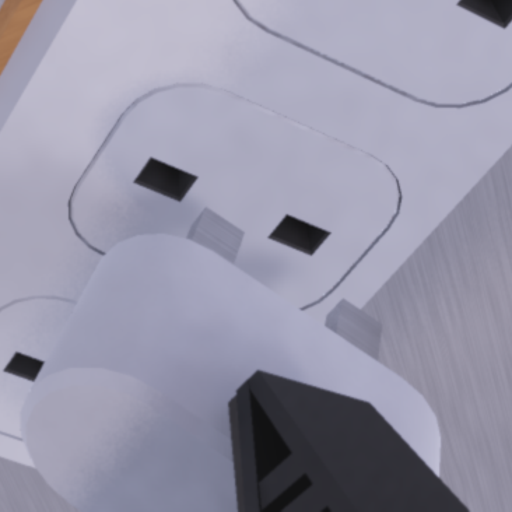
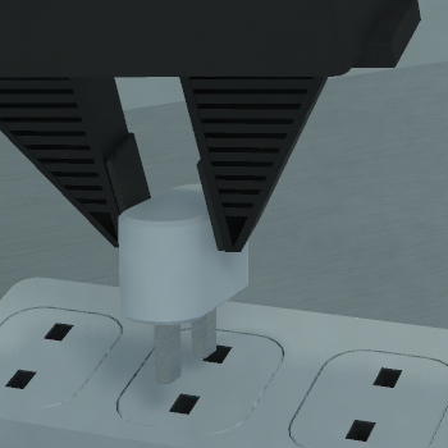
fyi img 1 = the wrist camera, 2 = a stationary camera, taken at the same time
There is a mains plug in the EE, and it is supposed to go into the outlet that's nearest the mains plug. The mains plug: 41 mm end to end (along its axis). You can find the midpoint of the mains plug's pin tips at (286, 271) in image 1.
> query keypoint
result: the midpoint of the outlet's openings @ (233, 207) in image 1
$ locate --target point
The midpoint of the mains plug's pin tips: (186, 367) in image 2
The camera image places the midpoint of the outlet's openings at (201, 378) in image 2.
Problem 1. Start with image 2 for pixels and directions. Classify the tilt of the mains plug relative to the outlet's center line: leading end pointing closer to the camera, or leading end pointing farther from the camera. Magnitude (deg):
closer, 17°

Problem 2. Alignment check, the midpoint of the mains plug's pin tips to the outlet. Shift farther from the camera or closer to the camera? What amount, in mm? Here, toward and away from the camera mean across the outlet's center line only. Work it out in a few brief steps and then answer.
Image 2: leading end at (186, 367), outlet at (201, 378)
Image 1: leading end at (286, 271), outlet at (233, 207)
Let g be the gap along the axis, d the offset away from image 2's camera, and s the offset to the right in image 2
s ≈ -3.2 mm
In image 2 it looks 3.2 mm out along the axis: 0.82 g + 0.57 d = 3.2
In image 1 it looks 6.4 mm across the axis (right is positive): -0.99 d + 0.13 s = 6.4
Solving: g = 8.7 mm, d = -6.9 mm
Answer: farther, 6.9 mm

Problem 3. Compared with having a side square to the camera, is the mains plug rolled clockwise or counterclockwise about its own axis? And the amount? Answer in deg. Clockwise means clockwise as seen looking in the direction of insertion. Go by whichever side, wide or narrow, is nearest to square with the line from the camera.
clockwise, 24°

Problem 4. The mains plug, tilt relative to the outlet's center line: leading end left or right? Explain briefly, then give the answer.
Leading end at (186, 367)
30 mm back along its center line: (185, 247)
If it were straight, that would be at (172, 262)
The difference has a component of 14.7 px right
At about 4.22 px/mm, that's 14.7 / 4.22 = 3.5 mm
Its back end leans asin(3.5 / 30) = 7° that way, so its leading end points left
Answer: left
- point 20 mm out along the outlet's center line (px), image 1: (243, 320)
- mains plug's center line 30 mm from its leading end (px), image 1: (239, 443)
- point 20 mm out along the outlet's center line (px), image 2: (192, 311)
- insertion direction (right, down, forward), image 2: [0.09, 0.85, 0.52]
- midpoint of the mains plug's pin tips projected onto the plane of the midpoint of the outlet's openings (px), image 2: (190, 396)
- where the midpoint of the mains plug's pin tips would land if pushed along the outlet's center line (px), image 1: (280, 226)
